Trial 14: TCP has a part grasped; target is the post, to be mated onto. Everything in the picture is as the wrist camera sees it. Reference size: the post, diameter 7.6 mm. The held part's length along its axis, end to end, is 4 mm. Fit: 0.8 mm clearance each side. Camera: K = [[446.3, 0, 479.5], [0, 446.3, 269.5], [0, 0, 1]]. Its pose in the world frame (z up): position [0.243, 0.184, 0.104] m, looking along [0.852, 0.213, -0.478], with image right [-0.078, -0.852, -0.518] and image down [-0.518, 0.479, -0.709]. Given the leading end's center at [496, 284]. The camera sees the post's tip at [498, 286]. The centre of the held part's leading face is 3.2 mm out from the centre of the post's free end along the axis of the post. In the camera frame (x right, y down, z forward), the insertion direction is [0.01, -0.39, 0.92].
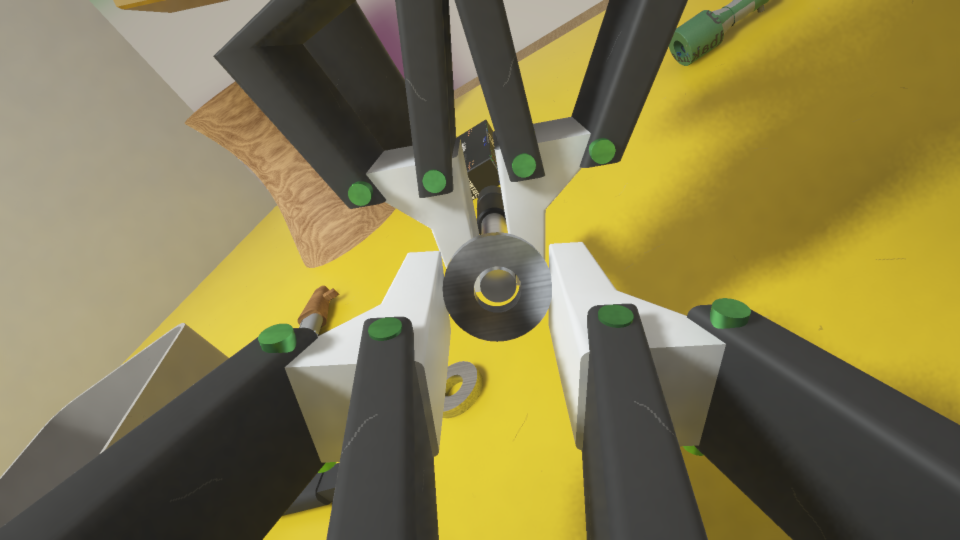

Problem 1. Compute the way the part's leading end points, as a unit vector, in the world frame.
[0.94, 0.11, -0.31]
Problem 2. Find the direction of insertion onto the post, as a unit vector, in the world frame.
[0.99, 0.00, -0.17]
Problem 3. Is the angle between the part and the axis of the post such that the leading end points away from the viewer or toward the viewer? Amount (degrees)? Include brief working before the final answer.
If it were straight, the part would be seen about 25° from end-on
It's seen about 15° from end-on
Its back end leans 25 - 15 = 10° toward the viewer, so its leading end points away from the viewer
Answer: 10° away
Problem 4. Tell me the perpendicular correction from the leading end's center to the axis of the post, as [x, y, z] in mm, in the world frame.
[-0.3, 0.7, -1.9]
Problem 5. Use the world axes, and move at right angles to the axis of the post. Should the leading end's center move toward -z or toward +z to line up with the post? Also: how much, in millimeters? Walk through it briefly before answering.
Move to the right ≈ 0.3 mm, along [-0.08, -0.89, -0.45]
Move away from the viewer ≈ 2.0 mm, along [-0.15, 0.46, -0.87]
z: 0.3 × -0.45 + 2.0 × -0.87 = -1.9 mm
Answer: 1.9 mm -z
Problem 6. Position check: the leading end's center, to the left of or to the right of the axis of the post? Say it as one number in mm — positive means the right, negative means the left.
-0.3
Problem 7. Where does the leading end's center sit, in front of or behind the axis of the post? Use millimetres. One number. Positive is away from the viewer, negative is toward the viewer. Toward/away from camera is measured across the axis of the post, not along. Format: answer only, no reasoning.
-2.0
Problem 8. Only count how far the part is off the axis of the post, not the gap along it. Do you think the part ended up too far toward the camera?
Yes
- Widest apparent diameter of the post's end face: 36 px
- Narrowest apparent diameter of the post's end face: 33 px
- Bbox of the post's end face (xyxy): [480, 269, 516, 302]
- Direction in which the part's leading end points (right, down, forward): [-0.01, -0.22, 0.98]
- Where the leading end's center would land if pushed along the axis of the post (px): [496, 277]
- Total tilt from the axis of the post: 11°
